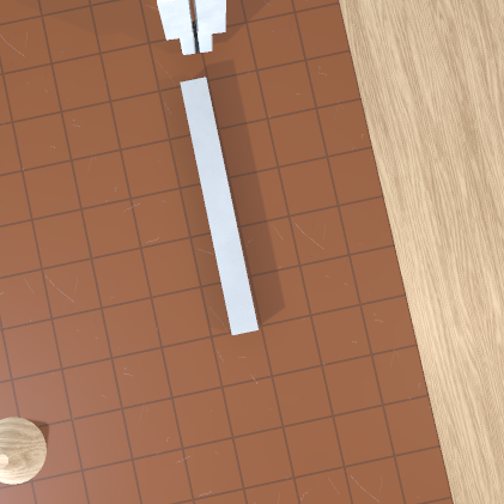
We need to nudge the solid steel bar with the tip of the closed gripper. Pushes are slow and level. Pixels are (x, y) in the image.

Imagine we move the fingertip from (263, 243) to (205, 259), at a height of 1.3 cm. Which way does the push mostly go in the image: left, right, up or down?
left

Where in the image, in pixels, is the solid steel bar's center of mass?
(219, 206)

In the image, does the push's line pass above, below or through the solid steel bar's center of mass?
Below it

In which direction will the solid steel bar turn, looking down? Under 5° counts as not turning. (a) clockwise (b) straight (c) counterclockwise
a
